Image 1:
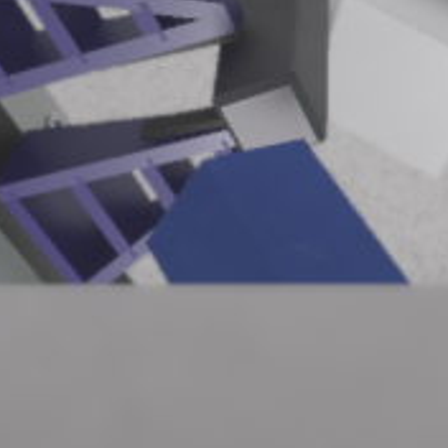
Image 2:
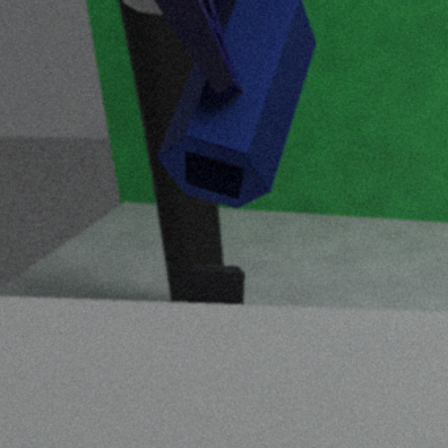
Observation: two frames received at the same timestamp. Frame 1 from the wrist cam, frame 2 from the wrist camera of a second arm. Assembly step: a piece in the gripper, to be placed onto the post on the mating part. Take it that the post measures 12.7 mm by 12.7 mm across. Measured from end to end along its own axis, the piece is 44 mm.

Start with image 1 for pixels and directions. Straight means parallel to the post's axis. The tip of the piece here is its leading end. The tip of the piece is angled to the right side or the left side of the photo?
It is angled to the left side.
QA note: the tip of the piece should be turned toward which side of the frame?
Right
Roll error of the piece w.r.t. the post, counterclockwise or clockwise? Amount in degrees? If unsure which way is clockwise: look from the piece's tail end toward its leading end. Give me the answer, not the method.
1° clockwise
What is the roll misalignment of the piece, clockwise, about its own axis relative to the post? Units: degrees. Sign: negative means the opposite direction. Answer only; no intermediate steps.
+1
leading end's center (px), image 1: (243, 217)
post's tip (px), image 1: (269, 125)
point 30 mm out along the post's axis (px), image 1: (257, 279)
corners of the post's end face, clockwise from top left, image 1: (218, 107), (290, 83), (319, 142), (250, 164)
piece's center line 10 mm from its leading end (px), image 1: (278, 272)
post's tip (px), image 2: (216, 265)
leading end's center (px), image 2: (213, 176)
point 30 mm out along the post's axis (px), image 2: (220, 129)
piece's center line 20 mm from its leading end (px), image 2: (238, 104)
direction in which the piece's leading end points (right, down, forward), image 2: [-0.28, 0.91, -0.31]
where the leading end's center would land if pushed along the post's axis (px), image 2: (210, 265)
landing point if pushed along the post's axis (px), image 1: (252, 122)
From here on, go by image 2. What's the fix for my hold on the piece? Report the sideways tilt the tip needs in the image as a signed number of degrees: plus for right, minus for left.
15°
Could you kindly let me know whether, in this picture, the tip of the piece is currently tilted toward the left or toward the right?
The tip is tilted toward the left.
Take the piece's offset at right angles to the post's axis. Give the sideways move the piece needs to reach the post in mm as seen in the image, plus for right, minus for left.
+1 mm
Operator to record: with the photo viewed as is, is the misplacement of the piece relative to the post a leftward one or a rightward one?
Leftward
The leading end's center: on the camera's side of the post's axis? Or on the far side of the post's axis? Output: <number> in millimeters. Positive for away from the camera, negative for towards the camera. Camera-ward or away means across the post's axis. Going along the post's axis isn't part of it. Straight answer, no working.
-2
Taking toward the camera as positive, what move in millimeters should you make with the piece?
-2 mm
